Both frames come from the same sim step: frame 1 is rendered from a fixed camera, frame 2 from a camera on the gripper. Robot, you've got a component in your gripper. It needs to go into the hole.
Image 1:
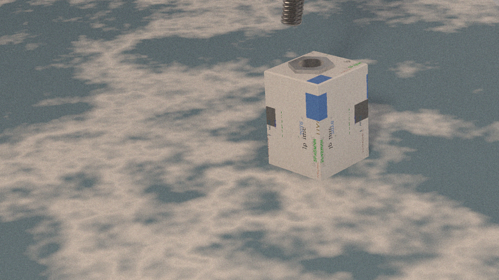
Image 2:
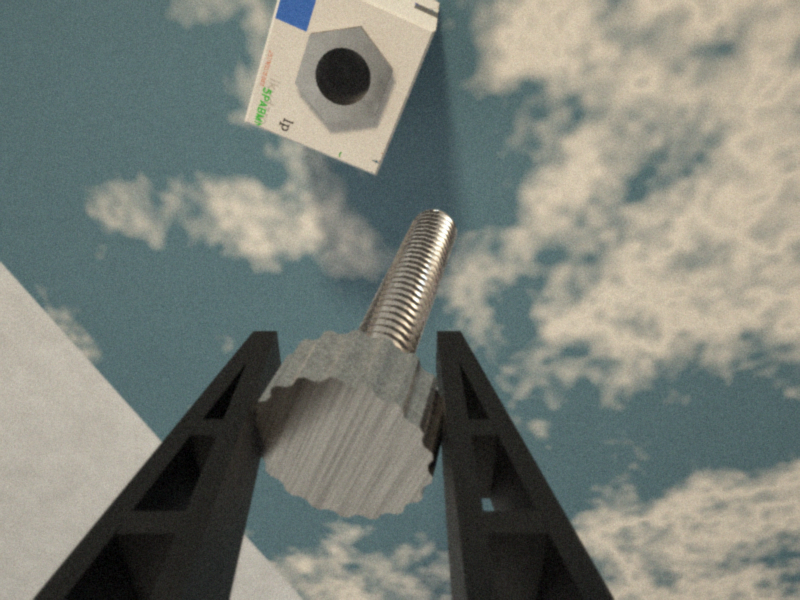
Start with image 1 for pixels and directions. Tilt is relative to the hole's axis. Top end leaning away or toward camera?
toward

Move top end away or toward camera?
away

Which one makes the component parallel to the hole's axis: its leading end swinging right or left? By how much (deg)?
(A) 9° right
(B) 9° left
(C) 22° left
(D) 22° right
A

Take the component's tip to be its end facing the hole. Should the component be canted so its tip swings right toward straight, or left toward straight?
Right

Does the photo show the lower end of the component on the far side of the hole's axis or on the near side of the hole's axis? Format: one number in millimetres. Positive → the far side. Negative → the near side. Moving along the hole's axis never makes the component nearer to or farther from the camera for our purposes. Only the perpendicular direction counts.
41.1

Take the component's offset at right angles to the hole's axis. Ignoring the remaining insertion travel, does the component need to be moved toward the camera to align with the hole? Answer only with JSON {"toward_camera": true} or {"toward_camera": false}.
{"toward_camera": true}

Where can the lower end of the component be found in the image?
[291, 22]

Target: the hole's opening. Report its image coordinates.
[310, 63]

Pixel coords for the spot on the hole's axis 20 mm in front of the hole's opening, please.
[309, 25]

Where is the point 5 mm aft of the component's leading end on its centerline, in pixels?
[292, 14]

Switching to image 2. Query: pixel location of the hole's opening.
[343, 77]

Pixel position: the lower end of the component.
[434, 229]

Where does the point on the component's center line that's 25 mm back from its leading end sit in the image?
[414, 277]

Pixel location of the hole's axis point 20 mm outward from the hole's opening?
[329, 98]

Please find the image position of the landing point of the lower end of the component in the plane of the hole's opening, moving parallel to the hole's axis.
[435, 214]

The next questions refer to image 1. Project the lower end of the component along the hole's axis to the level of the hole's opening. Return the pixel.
[291, 39]
